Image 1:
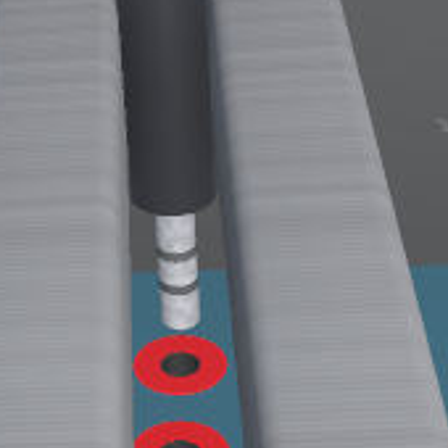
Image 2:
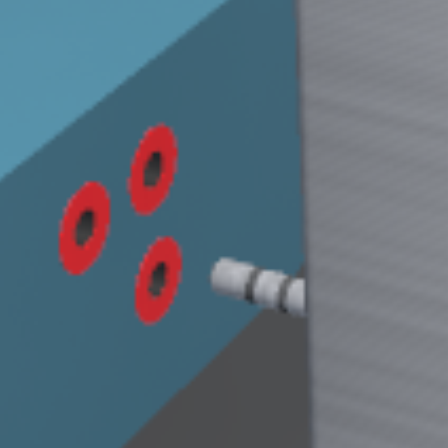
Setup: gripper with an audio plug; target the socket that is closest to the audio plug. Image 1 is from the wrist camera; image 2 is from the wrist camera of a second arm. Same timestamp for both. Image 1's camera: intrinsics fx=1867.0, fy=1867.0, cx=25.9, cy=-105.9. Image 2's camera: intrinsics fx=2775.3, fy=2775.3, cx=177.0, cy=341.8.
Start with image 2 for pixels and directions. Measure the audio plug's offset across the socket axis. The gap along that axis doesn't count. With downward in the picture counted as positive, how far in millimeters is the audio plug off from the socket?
-2 mm

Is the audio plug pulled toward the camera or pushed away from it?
pulled

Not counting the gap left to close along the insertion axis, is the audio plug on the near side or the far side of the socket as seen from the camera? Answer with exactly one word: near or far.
near
